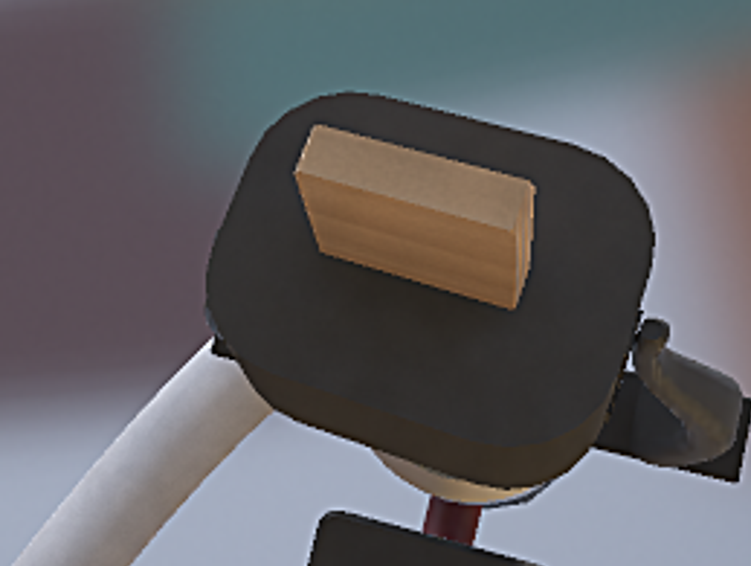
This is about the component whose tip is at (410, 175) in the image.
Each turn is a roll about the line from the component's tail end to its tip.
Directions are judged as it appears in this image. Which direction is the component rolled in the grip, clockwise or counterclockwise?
Clockwise

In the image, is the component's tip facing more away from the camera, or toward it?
Toward
